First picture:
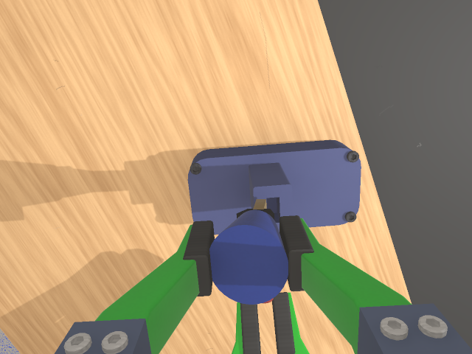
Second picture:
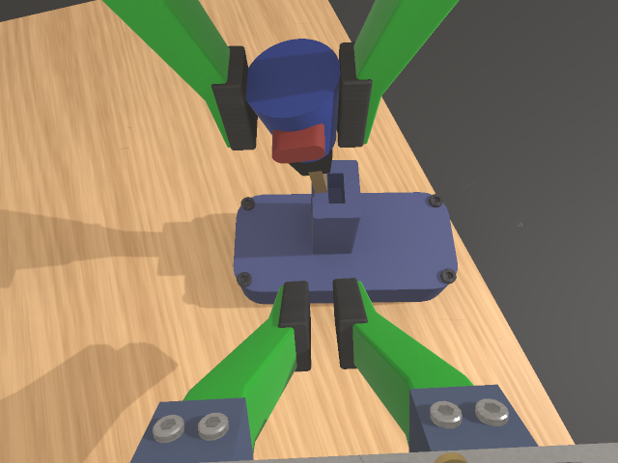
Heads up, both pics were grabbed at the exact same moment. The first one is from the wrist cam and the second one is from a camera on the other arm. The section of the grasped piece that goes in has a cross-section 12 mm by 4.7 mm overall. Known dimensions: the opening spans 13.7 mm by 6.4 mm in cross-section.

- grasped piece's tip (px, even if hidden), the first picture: [261, 210]
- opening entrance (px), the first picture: [273, 210]
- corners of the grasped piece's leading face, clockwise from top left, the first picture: [256, 199], [266, 199], [267, 221], [257, 221]
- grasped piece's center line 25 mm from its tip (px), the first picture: [256, 232]
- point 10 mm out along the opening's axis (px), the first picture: [276, 219]
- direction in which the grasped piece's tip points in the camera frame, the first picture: [0.17, -0.28, 0.95]
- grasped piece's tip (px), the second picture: [321, 180]
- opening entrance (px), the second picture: [336, 188]
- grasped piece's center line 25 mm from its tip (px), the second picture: [309, 138]
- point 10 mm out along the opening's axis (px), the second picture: [337, 174]
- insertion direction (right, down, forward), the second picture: [0.00, 0.42, 0.91]
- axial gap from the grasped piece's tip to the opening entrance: 3 mm
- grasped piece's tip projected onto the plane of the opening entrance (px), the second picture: [321, 184]
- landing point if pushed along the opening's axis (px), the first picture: [261, 207]
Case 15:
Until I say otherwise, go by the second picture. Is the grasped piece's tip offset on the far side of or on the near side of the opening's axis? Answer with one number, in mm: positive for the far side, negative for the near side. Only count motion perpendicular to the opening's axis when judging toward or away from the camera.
+1
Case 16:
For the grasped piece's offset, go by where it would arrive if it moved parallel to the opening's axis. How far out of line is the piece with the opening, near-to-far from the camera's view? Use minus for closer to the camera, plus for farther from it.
+1 mm
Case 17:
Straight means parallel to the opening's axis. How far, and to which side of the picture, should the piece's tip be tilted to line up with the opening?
11° to the left
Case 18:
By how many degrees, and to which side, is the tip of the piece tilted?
11° to the right
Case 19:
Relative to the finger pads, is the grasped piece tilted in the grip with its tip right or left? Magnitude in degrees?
9° right
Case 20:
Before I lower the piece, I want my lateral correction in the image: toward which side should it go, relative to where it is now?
The right.
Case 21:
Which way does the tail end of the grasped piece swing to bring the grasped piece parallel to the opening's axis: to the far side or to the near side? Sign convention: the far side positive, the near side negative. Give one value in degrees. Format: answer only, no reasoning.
-2
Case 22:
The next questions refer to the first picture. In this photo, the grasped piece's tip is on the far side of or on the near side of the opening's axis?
near side
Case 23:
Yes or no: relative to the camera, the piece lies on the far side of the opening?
No
